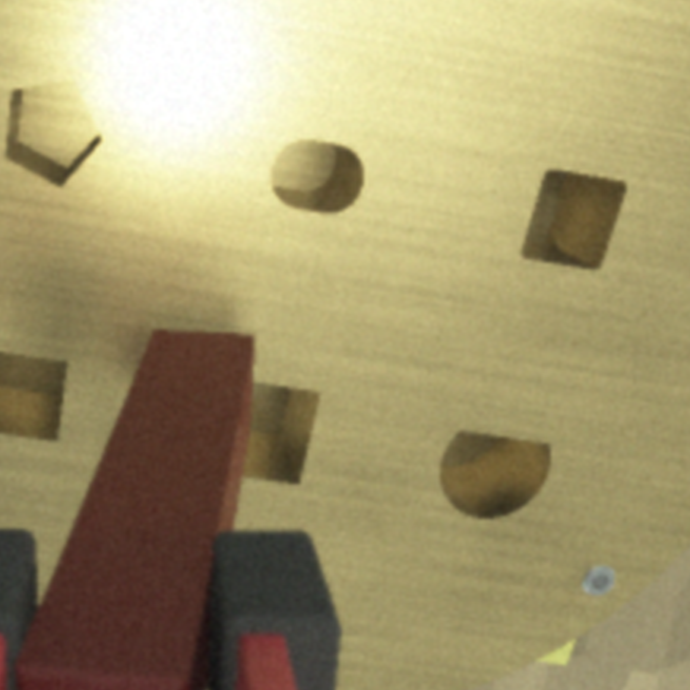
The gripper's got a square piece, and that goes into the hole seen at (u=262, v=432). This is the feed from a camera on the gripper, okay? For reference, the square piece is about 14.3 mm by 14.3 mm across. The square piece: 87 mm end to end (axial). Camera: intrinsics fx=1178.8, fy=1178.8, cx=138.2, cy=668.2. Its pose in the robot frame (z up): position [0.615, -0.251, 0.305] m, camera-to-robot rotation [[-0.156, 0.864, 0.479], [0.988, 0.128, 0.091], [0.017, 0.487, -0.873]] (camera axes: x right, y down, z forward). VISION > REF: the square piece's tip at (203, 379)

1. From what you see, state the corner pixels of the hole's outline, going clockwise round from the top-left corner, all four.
(224, 377), (321, 392), (299, 485), (205, 471)
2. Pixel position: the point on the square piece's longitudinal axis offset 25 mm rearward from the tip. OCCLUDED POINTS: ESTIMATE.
(183, 449)
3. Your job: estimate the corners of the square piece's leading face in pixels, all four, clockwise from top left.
(158, 332), (251, 336), (246, 424), (158, 419)
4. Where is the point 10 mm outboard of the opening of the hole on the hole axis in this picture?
(270, 453)
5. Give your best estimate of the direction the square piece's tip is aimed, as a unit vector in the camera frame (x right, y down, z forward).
[0.14, -0.56, 0.82]
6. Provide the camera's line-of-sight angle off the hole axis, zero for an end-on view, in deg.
19
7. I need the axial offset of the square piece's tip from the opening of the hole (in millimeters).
8.5
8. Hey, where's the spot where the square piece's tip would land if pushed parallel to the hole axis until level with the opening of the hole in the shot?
(199, 363)
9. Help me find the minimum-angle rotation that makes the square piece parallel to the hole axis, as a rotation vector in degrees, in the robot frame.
[-8, -6, 0]
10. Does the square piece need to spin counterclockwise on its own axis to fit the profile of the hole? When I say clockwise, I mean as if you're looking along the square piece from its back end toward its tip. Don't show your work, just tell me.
No
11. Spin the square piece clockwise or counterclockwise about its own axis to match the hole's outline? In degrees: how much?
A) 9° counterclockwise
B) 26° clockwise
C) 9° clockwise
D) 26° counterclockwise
C
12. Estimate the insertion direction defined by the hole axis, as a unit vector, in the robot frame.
[0.00, 0.00, -1.00]
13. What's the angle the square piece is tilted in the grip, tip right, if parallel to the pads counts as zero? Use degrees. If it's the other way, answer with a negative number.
8
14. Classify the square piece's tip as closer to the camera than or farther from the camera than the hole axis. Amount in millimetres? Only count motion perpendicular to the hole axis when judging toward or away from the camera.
13.3 mm closer
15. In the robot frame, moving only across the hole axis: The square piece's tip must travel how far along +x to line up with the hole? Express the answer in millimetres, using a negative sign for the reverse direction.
9.0
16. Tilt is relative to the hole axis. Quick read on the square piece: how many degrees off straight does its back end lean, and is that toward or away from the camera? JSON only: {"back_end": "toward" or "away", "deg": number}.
{"back_end": "away", "deg": 2}
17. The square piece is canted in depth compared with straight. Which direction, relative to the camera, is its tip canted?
Toward the camera
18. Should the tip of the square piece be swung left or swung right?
It should be swung left.
